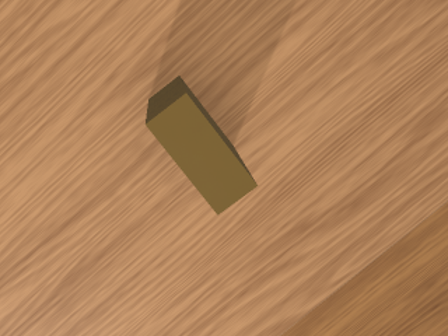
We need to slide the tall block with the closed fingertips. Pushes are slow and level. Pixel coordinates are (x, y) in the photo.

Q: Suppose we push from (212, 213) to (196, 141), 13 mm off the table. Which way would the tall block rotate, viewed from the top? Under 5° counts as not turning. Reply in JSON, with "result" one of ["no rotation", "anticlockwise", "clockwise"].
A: {"result": "no rotation"}
